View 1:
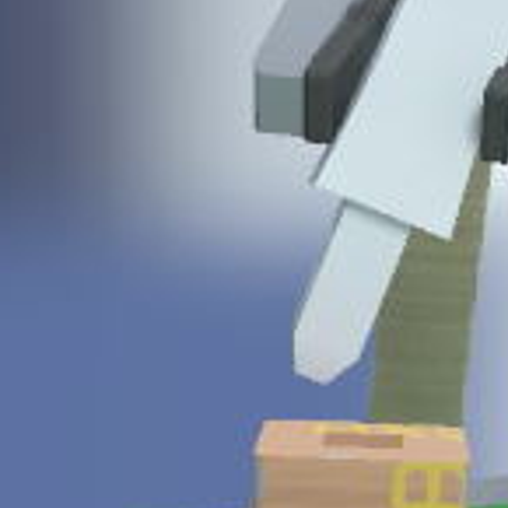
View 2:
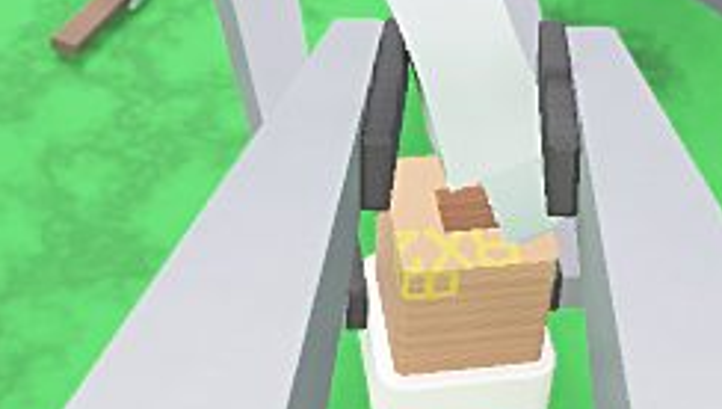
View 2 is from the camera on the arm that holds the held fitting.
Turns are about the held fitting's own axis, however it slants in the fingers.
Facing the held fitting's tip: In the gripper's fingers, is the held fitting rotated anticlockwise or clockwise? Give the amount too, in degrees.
19° clockwise
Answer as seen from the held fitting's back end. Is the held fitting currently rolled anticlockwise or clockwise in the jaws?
anticlockwise
